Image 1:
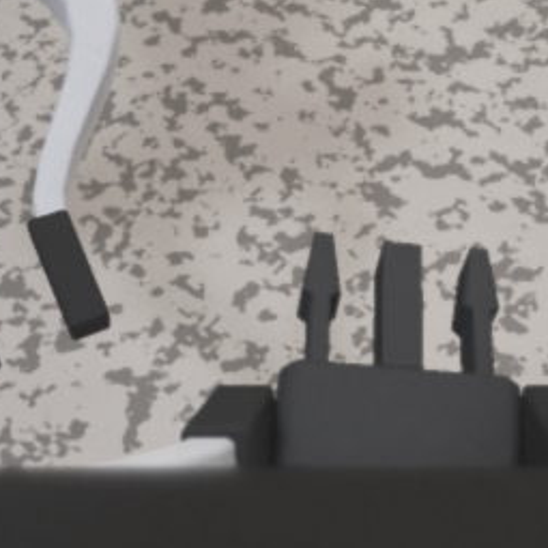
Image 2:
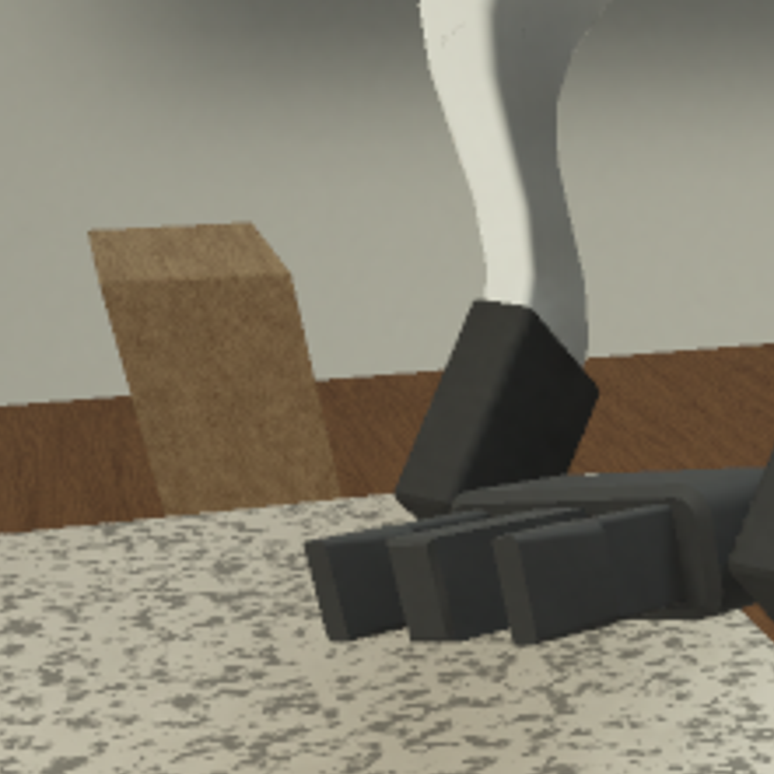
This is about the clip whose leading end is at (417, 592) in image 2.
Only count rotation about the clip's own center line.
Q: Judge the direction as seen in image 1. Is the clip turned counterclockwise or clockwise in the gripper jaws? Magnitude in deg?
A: 10° clockwise

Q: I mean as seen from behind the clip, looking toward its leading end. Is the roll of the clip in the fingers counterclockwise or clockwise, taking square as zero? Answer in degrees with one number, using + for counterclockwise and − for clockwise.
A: -10
